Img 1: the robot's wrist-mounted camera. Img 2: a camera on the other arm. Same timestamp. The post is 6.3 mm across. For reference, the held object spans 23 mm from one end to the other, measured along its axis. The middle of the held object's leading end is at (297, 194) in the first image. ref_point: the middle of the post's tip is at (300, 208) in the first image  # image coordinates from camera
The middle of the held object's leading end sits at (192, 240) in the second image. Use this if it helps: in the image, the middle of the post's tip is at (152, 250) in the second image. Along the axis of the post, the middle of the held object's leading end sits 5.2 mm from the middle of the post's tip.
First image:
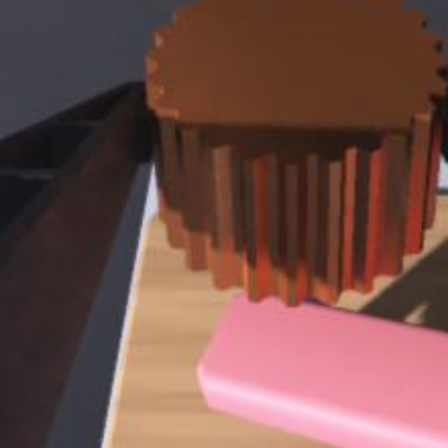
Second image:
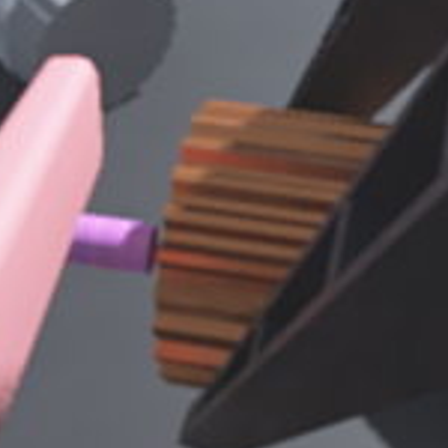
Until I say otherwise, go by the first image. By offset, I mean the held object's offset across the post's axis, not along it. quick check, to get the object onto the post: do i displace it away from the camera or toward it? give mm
away from the camera, 2.7 mm
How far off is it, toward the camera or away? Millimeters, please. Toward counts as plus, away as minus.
+2.7 mm
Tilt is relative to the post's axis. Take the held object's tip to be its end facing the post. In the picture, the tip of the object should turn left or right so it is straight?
right
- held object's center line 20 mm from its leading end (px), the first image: (297, 75)
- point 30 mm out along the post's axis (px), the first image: (293, 26)
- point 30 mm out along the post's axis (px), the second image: (388, 281)
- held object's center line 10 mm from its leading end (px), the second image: (271, 252)
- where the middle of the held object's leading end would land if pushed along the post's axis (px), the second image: (151, 235)
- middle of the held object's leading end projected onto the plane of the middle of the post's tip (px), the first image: (298, 223)
